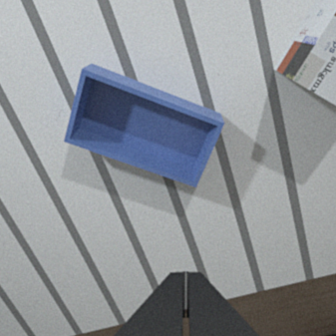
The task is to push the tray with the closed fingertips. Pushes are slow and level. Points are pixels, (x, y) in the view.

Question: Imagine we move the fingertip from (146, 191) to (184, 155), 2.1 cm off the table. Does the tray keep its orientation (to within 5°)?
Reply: No
